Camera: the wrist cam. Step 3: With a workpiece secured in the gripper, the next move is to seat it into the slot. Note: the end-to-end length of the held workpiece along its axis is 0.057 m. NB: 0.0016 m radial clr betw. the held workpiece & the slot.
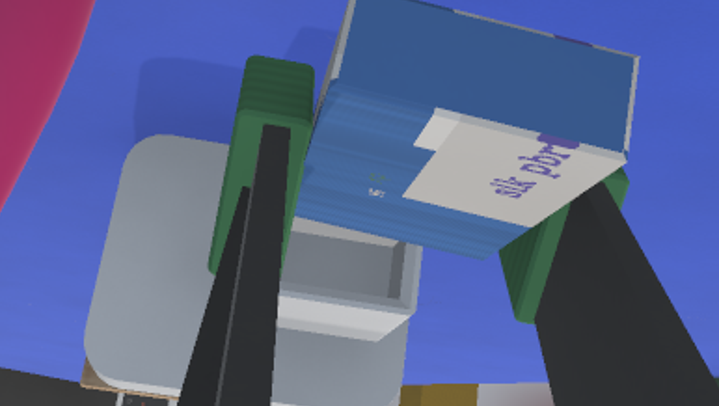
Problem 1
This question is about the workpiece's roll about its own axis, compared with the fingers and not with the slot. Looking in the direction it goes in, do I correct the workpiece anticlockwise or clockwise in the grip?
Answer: anticlockwise
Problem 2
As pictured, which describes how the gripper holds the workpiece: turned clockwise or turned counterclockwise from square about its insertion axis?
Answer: It's held turned clockwise from square.
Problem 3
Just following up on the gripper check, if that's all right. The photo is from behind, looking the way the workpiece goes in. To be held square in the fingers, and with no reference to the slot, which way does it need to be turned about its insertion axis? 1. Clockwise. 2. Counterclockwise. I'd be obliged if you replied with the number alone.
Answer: 2
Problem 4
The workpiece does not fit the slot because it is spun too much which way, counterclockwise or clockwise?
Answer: clockwise
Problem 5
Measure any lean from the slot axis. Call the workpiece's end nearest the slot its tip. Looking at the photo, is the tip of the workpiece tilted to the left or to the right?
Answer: To the right.
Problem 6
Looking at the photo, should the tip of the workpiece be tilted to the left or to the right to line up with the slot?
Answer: To the left.
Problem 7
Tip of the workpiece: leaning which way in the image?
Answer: Right
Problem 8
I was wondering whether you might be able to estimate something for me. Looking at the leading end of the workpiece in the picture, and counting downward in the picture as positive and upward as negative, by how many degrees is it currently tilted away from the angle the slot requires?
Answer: -2°
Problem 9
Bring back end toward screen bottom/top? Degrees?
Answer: Toward screen top, 2°
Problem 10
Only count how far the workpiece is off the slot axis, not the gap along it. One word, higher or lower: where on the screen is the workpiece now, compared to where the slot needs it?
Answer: lower
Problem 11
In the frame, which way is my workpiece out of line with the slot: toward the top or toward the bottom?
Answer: bottom
